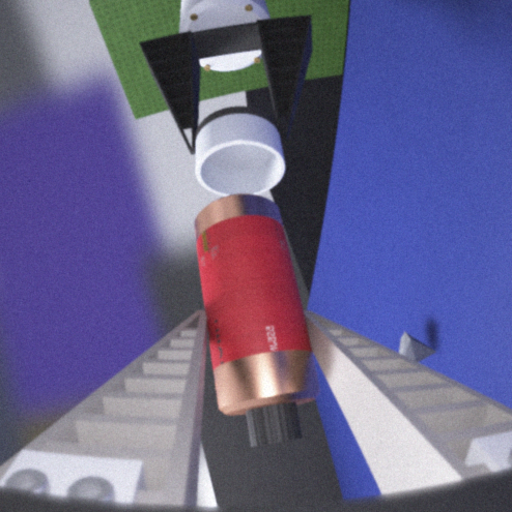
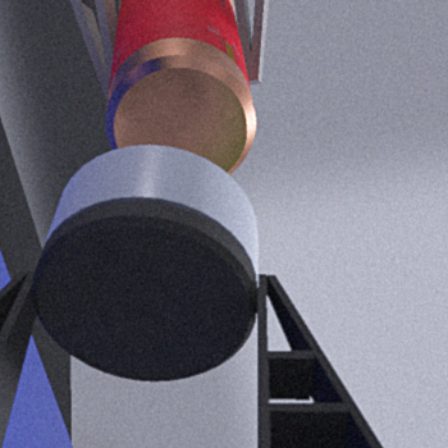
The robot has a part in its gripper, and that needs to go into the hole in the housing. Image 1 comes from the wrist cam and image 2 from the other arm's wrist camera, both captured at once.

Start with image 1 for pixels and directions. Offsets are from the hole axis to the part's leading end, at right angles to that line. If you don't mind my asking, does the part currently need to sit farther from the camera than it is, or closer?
farther
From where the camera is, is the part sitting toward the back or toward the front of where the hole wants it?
front
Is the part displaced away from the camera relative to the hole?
No
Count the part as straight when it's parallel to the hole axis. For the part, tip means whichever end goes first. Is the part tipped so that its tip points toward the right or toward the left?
Its tip points toward the left.
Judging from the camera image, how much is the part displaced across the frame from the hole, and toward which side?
3.5 mm toward the left
